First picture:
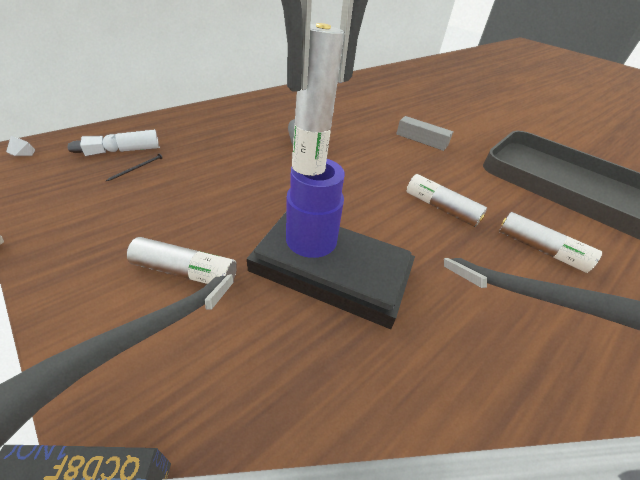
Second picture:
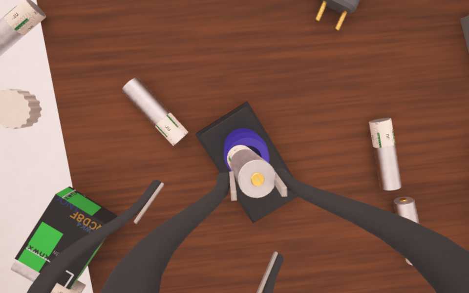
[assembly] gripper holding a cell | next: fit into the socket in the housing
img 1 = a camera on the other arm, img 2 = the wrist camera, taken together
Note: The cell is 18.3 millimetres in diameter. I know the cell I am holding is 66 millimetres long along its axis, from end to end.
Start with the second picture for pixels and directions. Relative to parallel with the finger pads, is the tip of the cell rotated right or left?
Left
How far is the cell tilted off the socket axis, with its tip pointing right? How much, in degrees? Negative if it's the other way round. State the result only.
-4
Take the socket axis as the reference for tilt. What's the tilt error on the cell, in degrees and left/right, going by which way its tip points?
4° left
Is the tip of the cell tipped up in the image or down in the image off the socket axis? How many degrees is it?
Down, 2°
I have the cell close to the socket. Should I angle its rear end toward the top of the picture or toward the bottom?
Bottom
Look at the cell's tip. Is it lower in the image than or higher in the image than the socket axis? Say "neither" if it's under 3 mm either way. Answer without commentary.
neither
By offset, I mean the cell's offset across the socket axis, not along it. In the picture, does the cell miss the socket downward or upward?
It misses upward in the picture.
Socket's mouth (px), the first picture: (317, 170)
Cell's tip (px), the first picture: (308, 167)
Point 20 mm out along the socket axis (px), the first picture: (320, 137)
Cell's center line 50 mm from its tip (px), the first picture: (319, 67)
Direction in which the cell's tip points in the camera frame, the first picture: [-0.12, 0.76, 0.63]
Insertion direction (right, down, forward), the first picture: [-0.08, 0.72, 0.69]
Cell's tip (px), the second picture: (240, 158)
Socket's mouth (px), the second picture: (248, 159)
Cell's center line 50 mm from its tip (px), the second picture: (252, 172)
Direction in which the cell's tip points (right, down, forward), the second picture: [-0.10, -0.11, 0.99]
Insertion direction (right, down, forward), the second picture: [-0.03, -0.15, 0.99]
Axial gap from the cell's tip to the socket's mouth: 2.8 mm
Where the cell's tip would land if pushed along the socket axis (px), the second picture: (240, 157)
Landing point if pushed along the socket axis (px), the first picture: (308, 172)
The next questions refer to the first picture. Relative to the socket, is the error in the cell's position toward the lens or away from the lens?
Toward the lens
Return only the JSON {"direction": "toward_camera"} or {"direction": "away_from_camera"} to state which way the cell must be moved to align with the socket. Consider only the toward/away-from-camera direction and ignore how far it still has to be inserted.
{"direction": "away_from_camera"}
